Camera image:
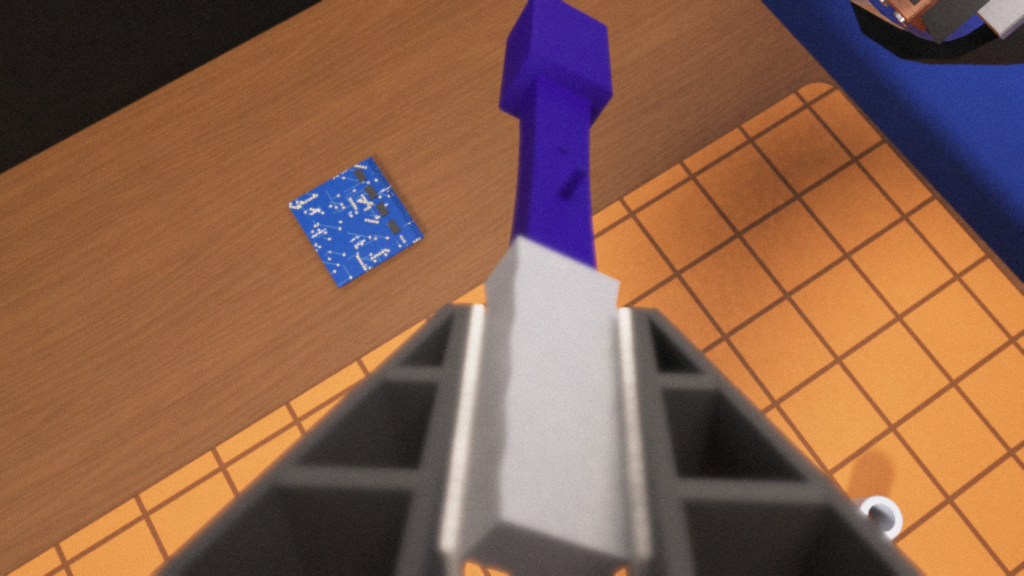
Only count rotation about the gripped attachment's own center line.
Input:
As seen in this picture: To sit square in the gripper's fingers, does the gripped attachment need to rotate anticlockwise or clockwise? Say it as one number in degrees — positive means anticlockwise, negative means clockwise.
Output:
+29.1
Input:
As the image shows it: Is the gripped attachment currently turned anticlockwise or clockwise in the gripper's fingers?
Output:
clockwise
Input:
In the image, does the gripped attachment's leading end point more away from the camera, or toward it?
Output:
away
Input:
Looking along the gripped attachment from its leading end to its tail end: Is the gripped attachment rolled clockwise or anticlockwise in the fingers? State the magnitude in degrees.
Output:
anticlockwise, 29.1°
